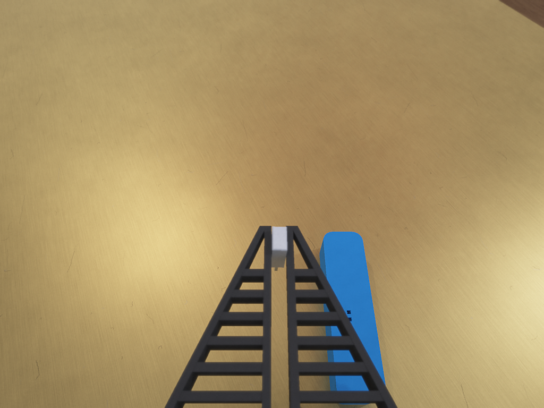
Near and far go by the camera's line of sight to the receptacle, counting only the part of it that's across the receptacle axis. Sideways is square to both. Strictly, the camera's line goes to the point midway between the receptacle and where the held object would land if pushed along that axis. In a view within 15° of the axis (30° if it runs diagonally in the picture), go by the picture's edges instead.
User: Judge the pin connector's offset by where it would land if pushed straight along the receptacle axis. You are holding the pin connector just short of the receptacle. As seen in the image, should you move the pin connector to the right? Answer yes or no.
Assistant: Yes
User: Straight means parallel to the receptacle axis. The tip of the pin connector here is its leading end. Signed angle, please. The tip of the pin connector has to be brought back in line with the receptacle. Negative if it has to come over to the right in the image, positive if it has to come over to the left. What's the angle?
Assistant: -3°
